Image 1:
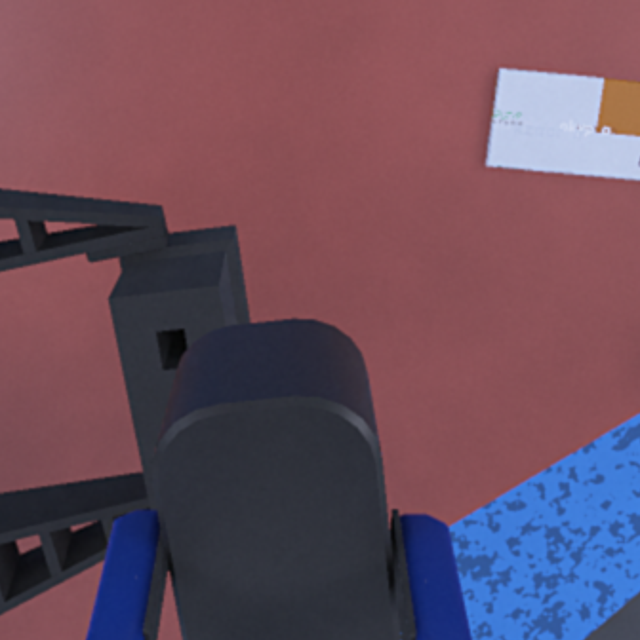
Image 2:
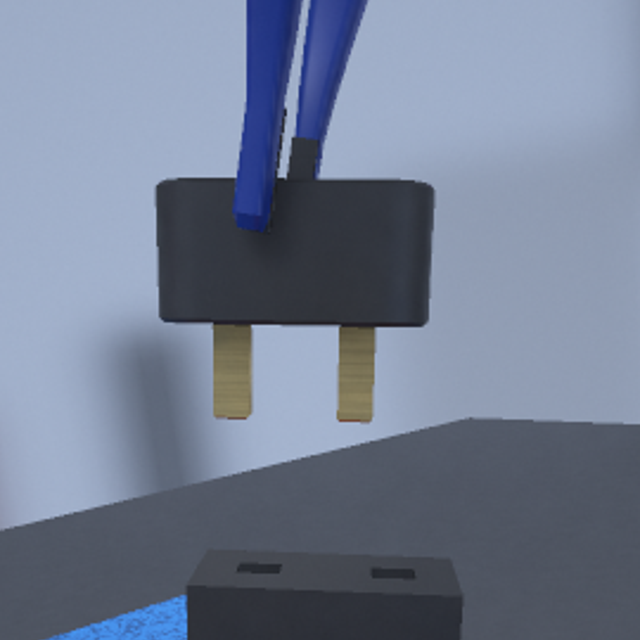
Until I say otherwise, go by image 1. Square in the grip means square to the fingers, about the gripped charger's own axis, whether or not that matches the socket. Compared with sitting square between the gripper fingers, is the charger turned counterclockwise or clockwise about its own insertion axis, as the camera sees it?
Counterclockwise
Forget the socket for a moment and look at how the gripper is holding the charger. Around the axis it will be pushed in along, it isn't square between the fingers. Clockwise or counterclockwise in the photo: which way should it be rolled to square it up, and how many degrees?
clockwise, 8 degrees
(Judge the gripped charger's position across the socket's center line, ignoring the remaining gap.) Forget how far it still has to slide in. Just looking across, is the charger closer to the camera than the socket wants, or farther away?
closer
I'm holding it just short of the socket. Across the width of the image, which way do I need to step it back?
To the left.
